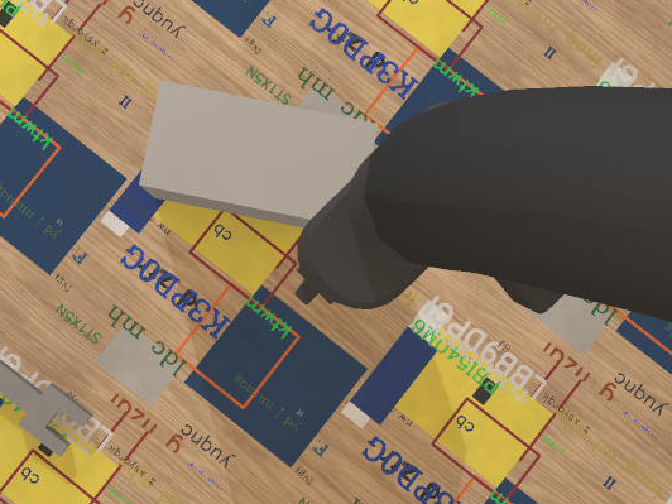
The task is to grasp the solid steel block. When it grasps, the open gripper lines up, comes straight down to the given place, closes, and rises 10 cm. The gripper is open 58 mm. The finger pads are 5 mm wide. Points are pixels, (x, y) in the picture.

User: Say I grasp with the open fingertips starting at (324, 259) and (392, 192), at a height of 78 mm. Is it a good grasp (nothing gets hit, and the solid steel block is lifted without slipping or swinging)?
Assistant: No
